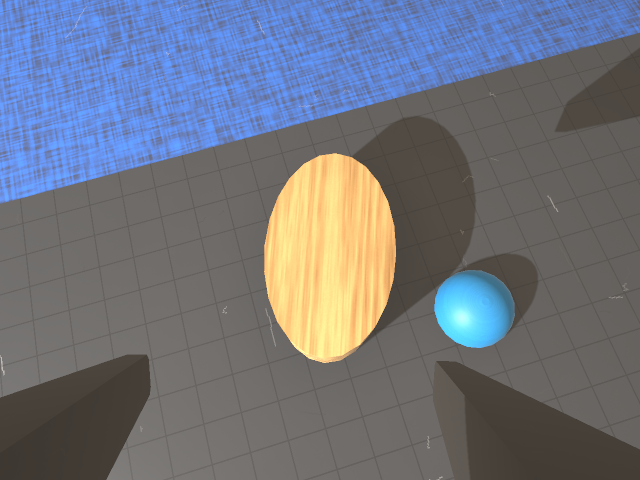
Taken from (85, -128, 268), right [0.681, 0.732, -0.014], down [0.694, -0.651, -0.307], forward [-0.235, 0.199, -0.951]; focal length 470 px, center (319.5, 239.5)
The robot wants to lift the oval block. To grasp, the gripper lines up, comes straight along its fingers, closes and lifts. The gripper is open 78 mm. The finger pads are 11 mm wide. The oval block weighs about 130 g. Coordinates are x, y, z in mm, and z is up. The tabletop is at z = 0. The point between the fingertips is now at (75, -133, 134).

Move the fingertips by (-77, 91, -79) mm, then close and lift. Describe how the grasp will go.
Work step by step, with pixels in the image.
Open fingertips: (258, 139) and (411, 141)
Their height above the table: 55 mm
Way in: clear.
Between the pads: nothing. They close 27 mm to the side of it.
Answer: The fingers miss it, and close on air.
